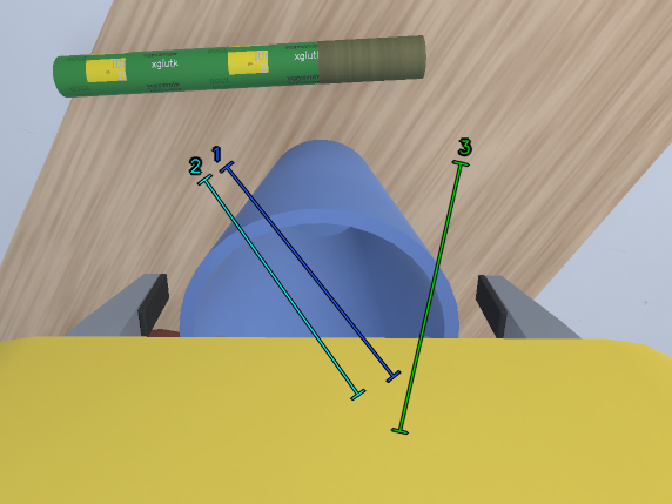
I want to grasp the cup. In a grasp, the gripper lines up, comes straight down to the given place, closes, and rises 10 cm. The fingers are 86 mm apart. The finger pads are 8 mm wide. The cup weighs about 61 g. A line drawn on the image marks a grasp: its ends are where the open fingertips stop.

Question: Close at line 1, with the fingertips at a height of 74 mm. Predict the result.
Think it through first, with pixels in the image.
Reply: Open fingertips: [226, 166] and [393, 376]
Way in: clear.
The fingers overlap it by 28 mm from their tips.
Width at the pads: 65 mm
Once gripped, the pads press on it about 5° from head-on.
Weight: about 61 g
Center of mass: [320, 241], 3 mm horizontally from the middle of where it's gripped
The pads can hold that.
Answer: It's held firmly, and lifts cleanly.
